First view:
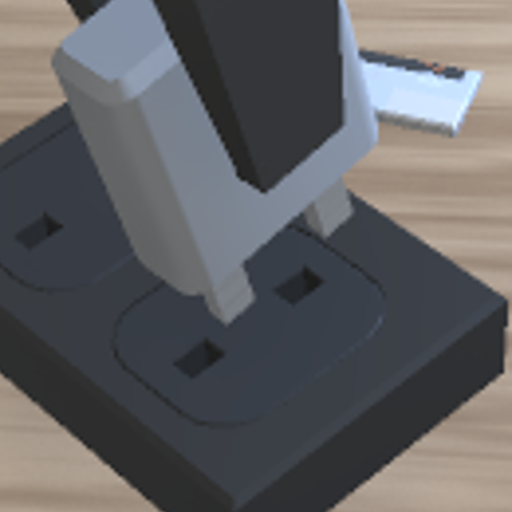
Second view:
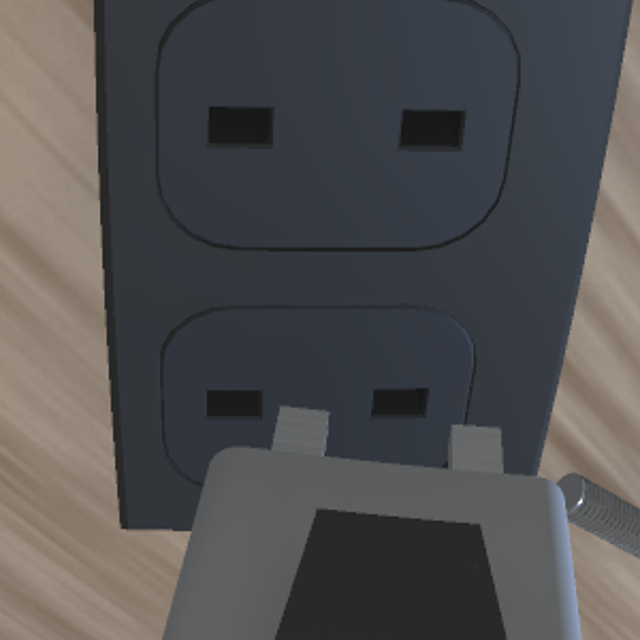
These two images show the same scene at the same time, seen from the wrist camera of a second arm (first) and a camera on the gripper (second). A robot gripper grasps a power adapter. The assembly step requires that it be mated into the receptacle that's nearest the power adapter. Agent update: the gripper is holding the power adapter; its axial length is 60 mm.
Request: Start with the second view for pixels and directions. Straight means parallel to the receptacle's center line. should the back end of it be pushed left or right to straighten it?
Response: right
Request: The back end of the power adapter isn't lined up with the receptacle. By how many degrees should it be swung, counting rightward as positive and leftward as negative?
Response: +9.1°
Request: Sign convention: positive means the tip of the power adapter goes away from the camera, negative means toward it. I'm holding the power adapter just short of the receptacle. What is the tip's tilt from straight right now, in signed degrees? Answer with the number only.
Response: 5.8
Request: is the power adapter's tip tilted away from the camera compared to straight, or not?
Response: yes
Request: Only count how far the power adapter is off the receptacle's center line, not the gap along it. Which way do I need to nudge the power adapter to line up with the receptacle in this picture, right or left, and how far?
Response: Left, 9 mm
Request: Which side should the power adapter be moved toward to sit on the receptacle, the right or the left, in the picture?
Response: left
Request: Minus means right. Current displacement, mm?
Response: -9 mm
